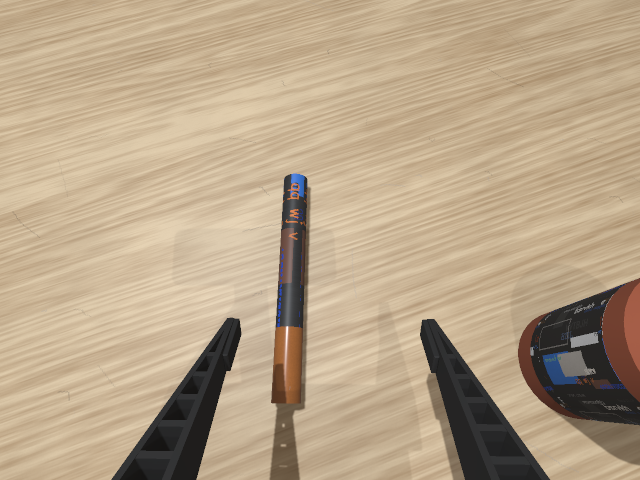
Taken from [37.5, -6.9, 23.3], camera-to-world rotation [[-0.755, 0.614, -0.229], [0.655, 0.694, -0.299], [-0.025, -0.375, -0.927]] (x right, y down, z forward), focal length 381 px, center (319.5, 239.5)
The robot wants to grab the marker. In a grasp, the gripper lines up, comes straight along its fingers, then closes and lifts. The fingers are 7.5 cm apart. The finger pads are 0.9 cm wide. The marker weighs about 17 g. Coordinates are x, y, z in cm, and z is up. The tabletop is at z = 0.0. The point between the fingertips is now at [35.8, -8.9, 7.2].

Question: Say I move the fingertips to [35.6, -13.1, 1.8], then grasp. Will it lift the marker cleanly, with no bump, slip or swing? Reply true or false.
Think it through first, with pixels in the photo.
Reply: Open fingertips: [219, 284] and [348, 285]
Their height above the table: 1.8 cm
Way in: clear.
The fingers overlap it by 0.2 cm from their tips.
They meet a corner or a slope.
That's too steep for friction to hold.
Answer: false

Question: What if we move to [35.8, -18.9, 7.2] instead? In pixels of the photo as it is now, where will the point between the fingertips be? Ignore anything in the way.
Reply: [196, 172]

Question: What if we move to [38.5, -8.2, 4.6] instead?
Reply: [295, 387]

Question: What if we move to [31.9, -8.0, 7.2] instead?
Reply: [409, 281]

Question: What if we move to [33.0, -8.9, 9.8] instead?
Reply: [386, 264]

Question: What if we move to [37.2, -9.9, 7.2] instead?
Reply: [287, 330]

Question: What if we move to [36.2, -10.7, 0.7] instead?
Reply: [303, 325]

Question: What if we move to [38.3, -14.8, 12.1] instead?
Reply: [152, 216]

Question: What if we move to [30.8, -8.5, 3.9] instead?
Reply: [406, 278]
